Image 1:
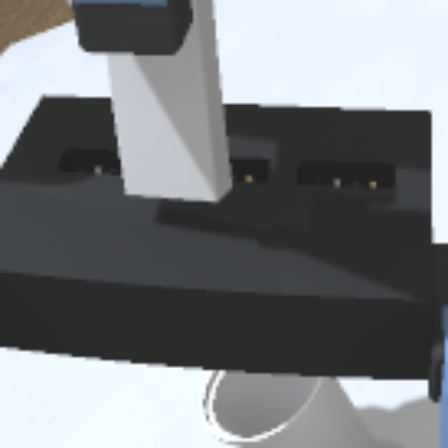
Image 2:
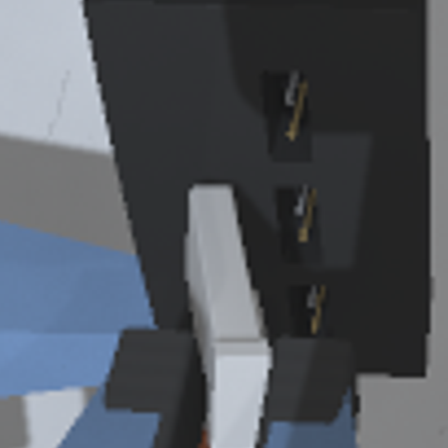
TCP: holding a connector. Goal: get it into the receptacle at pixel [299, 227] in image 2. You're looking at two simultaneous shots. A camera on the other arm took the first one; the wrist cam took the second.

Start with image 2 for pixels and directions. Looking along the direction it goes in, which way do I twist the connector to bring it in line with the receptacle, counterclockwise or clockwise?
Twist it 11° counterclockwise.

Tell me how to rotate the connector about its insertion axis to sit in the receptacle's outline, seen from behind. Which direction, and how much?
Counterclockwise, 11 degrees

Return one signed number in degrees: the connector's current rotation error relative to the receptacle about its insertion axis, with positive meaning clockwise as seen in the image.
11

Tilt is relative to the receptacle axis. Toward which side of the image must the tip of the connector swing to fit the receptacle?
Right

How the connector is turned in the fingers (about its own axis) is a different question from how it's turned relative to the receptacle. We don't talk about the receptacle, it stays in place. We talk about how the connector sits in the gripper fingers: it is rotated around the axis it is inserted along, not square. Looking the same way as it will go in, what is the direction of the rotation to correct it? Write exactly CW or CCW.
CCW

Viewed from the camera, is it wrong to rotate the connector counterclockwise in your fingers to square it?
No

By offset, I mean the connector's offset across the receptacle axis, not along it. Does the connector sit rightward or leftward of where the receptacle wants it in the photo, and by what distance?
Leftward, 10.8 mm

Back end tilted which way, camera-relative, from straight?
Toward the camera.

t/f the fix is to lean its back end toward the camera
false
